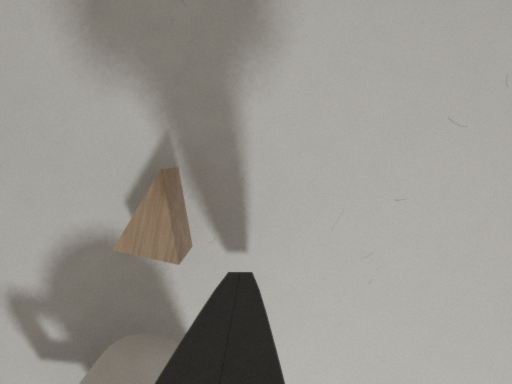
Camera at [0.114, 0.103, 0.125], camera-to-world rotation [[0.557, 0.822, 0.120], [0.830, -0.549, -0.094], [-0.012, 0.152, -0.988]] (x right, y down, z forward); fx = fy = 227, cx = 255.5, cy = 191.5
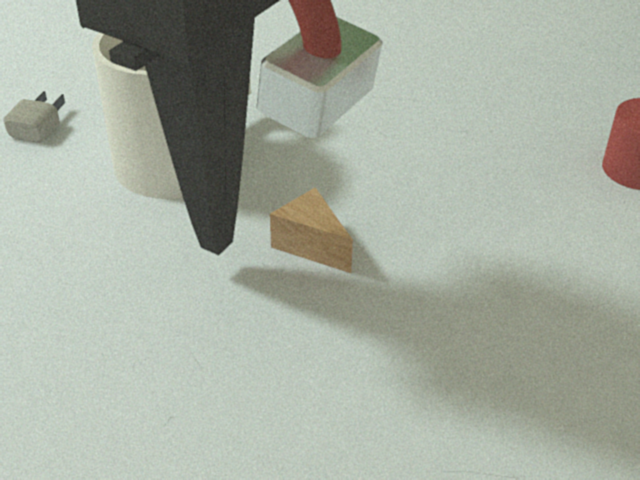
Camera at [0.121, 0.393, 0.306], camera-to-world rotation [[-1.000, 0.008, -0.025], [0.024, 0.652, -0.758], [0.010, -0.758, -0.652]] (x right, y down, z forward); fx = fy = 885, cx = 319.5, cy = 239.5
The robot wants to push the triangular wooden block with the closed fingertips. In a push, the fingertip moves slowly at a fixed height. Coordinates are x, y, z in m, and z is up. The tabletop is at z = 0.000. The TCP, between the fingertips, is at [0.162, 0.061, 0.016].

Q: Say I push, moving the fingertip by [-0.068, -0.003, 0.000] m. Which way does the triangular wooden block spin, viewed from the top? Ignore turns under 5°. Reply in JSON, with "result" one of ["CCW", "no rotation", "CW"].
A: {"result": "CCW"}

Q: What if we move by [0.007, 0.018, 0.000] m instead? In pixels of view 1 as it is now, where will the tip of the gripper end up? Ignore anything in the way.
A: [278, 272]

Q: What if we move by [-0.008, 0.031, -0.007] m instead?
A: [282, 231]

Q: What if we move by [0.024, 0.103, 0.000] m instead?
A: [442, 209]

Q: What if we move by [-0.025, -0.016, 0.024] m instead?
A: [168, 283]

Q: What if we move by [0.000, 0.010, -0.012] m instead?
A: [256, 260]
